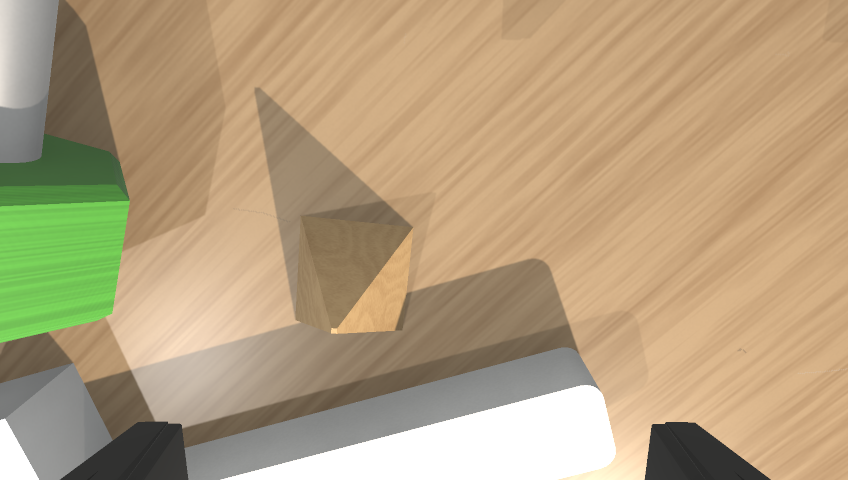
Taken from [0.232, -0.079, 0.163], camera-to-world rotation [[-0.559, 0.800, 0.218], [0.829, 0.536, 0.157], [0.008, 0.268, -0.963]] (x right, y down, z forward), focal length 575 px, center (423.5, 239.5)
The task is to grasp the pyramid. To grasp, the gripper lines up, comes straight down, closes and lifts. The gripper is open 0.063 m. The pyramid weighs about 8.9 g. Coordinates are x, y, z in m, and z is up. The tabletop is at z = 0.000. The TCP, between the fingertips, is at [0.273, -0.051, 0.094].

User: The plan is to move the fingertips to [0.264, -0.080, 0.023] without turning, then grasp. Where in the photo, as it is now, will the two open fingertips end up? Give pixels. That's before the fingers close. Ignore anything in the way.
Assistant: [213, 190] and [470, 191]

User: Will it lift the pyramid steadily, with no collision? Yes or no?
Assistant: No

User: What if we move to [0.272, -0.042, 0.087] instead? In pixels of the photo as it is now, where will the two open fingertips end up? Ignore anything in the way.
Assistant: [263, 444] and [679, 445]

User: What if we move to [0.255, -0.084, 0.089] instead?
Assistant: [45, 207] and [529, 209]
